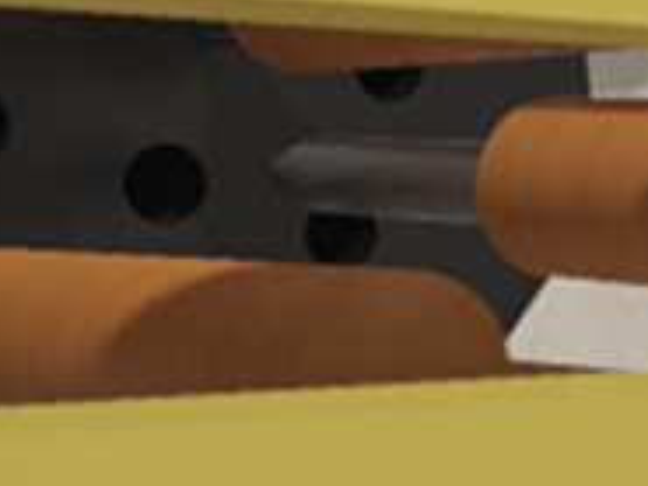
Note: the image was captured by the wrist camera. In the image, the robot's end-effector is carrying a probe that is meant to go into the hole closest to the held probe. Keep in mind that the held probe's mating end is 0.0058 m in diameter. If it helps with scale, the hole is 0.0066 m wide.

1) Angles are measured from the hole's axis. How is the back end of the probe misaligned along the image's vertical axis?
Tilted down
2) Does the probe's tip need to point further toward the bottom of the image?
Yes
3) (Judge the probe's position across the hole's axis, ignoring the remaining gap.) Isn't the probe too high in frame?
Yes
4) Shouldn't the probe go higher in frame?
No
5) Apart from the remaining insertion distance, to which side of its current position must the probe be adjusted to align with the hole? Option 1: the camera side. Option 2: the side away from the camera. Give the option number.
1
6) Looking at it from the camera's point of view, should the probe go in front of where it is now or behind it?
front
